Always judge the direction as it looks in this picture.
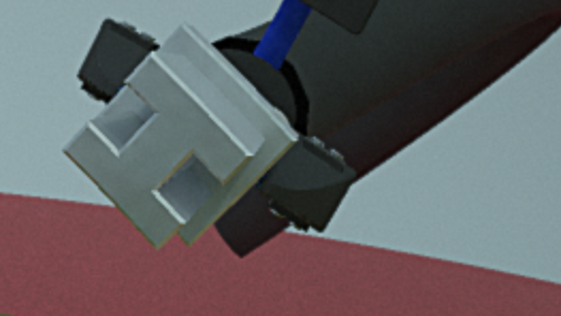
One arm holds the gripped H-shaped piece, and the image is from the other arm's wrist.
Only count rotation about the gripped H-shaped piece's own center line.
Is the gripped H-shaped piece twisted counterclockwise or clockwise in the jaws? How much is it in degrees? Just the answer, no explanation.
14.9° clockwise
